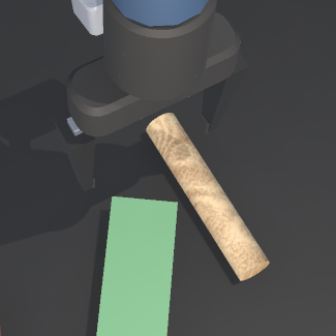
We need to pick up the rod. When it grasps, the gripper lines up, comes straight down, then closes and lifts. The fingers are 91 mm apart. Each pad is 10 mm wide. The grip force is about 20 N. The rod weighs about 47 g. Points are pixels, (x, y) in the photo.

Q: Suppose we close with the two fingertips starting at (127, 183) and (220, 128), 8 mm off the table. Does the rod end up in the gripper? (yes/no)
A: yes
